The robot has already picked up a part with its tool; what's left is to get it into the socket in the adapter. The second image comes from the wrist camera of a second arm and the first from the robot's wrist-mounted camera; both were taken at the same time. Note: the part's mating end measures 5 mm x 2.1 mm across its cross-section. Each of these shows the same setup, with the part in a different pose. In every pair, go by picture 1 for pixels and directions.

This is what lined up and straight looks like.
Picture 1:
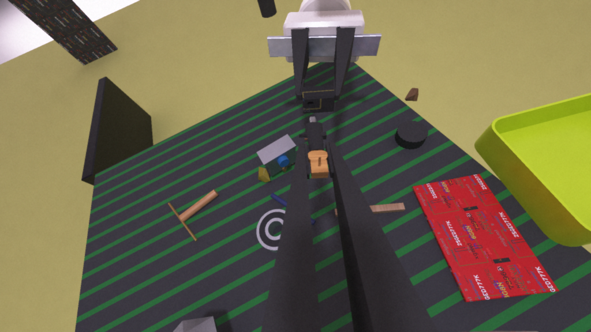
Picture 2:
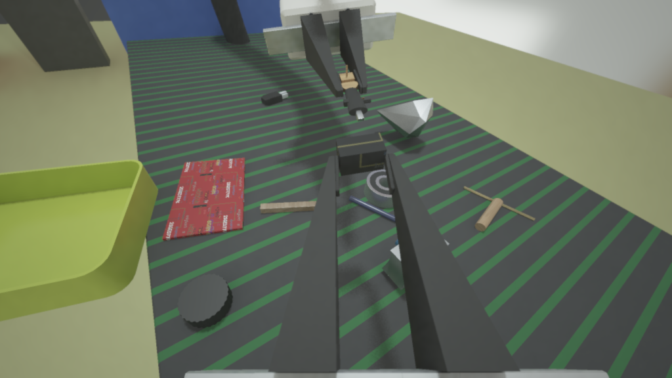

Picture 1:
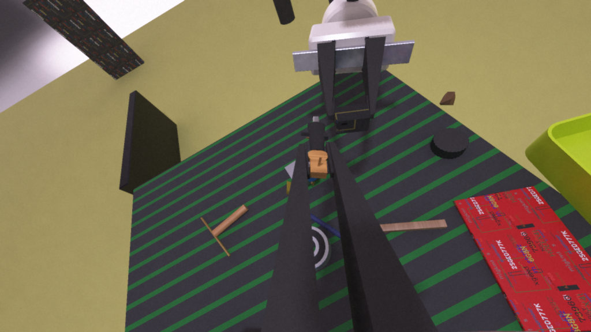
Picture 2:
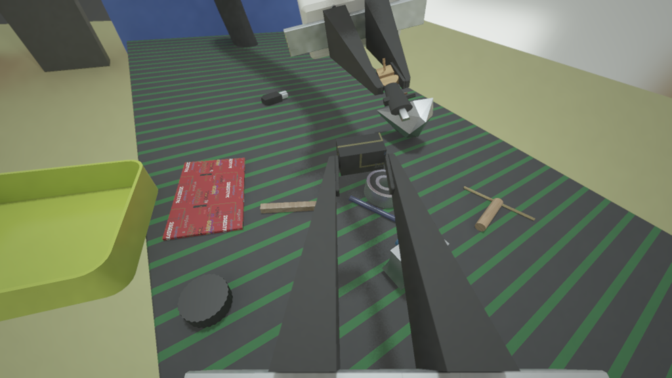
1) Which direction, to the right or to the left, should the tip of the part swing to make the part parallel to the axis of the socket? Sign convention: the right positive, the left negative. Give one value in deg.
-2
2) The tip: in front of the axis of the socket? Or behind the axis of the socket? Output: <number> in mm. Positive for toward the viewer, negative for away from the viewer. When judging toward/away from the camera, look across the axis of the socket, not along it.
12.6
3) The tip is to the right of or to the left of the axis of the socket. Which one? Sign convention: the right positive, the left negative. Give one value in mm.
-20.3
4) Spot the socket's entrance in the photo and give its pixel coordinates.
[344, 124]
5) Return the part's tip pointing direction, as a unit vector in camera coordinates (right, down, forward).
[0.05, -0.79, 0.61]

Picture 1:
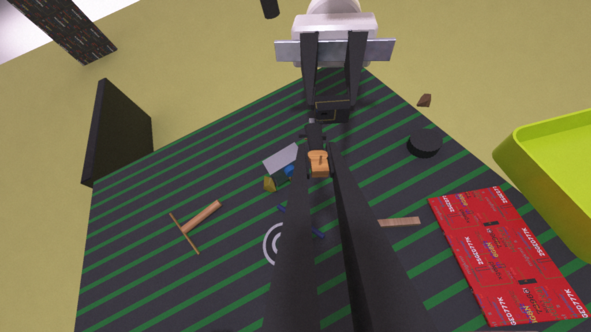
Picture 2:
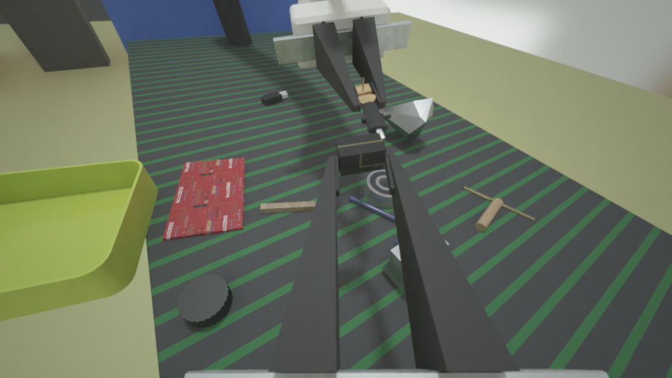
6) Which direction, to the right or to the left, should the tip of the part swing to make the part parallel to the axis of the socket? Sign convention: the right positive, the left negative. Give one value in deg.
1
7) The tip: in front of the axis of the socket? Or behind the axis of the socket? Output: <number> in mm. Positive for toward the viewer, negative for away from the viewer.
-1.7
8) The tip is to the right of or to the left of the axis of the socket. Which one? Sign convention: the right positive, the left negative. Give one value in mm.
-9.7
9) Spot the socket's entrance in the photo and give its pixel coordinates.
[324, 114]
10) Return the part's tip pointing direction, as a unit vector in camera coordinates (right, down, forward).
[-0.03, -0.76, 0.65]
